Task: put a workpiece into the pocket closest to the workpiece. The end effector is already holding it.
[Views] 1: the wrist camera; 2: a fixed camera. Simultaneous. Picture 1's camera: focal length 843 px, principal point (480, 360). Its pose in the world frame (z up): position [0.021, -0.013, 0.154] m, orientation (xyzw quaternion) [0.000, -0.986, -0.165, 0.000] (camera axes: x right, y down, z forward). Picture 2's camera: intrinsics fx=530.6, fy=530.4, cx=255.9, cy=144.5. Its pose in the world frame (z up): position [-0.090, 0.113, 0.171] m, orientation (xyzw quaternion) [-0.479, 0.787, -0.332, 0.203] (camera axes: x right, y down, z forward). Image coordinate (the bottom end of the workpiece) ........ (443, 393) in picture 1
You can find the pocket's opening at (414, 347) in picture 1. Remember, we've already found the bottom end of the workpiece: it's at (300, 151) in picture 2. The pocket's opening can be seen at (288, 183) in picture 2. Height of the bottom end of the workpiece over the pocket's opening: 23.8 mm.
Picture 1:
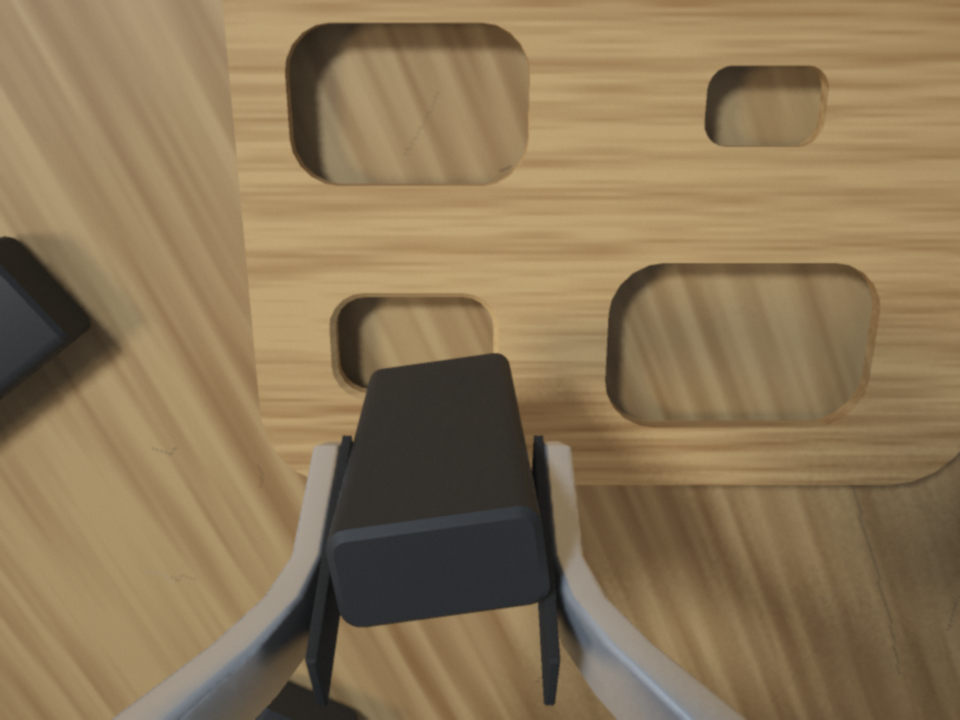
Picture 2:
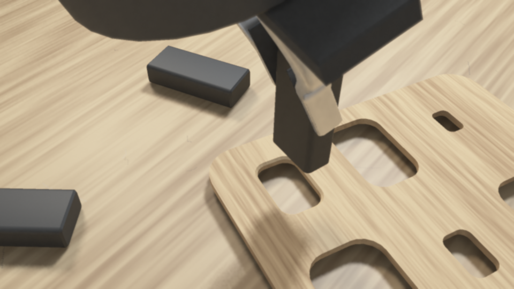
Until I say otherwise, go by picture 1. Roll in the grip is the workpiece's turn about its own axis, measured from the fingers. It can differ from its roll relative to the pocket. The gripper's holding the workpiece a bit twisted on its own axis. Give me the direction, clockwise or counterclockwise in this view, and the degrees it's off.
Counterclockwise, 8°
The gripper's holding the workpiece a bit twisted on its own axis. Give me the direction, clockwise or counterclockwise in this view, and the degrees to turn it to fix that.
Clockwise, 8°
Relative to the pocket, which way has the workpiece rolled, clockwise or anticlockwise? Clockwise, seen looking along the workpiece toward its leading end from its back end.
Anticlockwise
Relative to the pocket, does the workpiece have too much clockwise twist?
No.
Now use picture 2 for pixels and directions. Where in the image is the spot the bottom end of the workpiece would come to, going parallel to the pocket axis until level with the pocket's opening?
(296, 193)
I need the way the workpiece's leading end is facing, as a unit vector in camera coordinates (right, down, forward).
[-0.01, 0.70, 0.72]
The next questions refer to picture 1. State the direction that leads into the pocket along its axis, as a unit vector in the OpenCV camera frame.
[0.00, -0.33, 0.95]
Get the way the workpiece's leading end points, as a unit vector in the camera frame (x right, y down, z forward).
[-0.03, -0.33, 0.94]
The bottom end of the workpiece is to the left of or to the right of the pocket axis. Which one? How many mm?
Right, 6 mm
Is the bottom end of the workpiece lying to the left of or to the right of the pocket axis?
Right
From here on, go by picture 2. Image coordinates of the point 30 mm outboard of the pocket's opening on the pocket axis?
(292, 129)
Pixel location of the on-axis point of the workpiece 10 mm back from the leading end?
(302, 132)
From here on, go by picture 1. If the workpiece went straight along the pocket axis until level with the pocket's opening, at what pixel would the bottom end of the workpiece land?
(448, 346)
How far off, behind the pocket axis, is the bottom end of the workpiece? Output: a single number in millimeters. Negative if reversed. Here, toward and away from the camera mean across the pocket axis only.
-1
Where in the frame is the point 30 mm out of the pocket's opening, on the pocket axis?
(399, 410)
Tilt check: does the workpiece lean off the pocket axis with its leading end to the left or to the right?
Left
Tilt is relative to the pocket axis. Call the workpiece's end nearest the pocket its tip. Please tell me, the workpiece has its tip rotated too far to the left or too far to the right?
Too far to the left.
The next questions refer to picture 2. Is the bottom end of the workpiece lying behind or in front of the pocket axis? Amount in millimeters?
In front, 5 mm
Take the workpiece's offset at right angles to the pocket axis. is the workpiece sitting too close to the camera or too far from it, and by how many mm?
too close to the camera, 5 mm
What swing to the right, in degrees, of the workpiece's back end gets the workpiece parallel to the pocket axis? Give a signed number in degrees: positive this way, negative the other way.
-1
